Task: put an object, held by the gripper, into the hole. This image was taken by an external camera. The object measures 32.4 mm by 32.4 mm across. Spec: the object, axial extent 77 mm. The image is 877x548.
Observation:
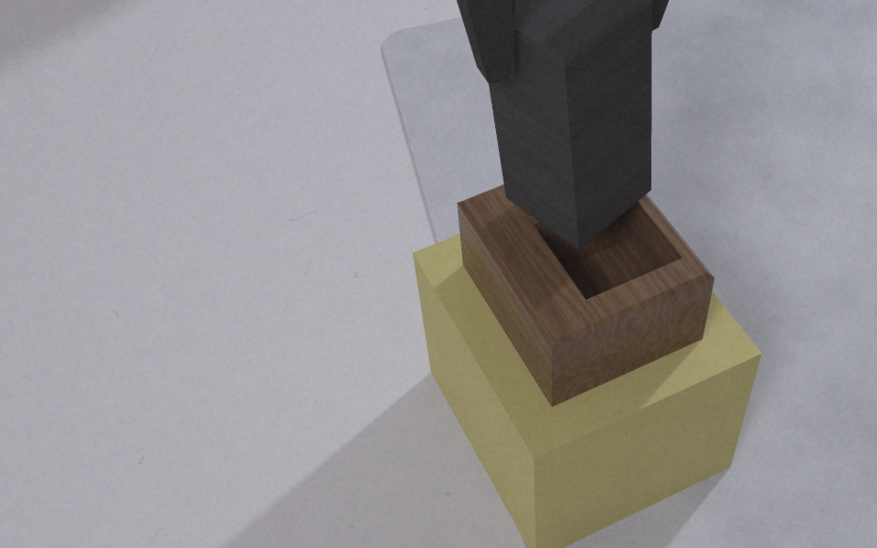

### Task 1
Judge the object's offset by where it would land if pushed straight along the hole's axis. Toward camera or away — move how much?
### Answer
13 mm toward the camera.
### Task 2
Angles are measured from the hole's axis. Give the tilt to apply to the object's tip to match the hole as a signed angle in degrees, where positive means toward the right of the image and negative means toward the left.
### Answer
-4°
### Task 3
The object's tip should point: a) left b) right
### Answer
a
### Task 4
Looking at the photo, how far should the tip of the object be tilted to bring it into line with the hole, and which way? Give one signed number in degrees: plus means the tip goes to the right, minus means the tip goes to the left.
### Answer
-4°
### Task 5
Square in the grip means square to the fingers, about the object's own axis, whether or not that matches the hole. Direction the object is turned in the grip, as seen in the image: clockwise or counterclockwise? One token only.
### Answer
counterclockwise
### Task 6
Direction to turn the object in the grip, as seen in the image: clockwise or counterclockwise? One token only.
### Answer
clockwise
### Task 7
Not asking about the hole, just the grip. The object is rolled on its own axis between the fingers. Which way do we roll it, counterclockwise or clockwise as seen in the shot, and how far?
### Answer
Clockwise, 18°
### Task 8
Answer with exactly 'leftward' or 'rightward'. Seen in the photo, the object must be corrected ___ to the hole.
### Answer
rightward
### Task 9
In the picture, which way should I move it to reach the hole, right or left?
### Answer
right
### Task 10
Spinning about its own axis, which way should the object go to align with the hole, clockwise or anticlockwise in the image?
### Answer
It should go clockwise.
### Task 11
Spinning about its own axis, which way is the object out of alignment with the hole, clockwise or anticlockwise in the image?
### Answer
It's out anticlockwise.
